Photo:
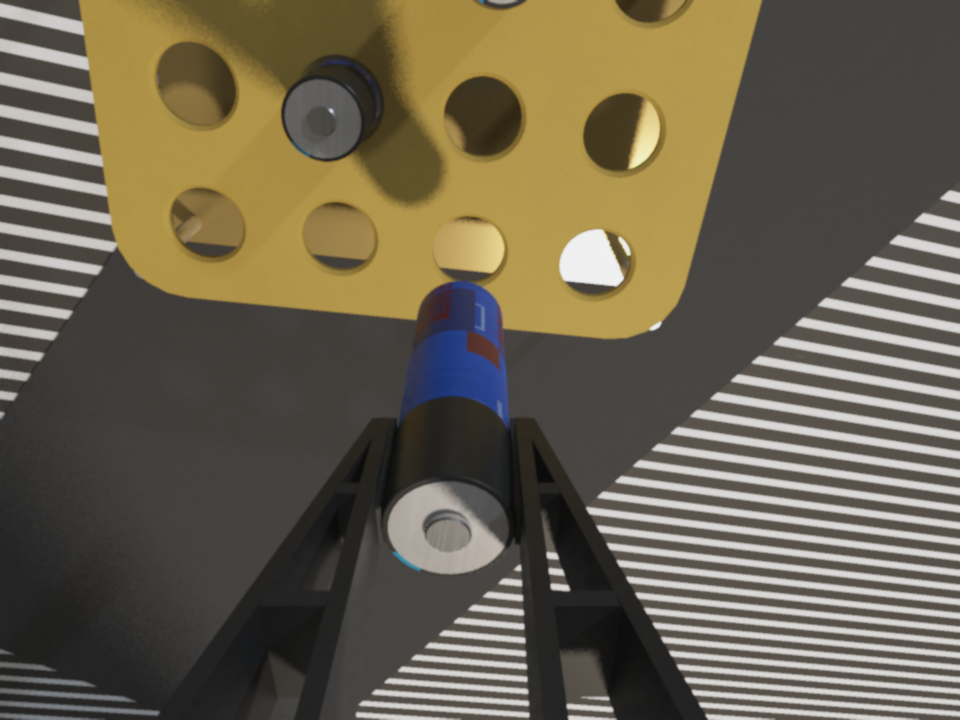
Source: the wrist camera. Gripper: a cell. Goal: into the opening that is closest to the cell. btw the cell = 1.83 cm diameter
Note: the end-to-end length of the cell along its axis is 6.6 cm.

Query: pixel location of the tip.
[459, 319]
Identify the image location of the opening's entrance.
[468, 252]
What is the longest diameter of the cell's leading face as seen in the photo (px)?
85
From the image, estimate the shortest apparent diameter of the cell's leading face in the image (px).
76
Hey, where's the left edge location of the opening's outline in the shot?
[432, 250]
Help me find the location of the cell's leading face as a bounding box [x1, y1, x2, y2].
[417, 280, 502, 356]
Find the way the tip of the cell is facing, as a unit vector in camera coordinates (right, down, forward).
[0.00, -0.49, 0.87]
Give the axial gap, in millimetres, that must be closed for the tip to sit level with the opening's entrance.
44.0 mm
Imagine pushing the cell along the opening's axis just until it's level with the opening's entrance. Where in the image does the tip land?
[463, 247]
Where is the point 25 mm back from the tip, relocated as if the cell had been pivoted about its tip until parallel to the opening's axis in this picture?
[456, 379]
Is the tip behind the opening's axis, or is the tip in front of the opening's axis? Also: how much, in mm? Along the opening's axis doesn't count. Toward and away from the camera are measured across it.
1.3 mm in front
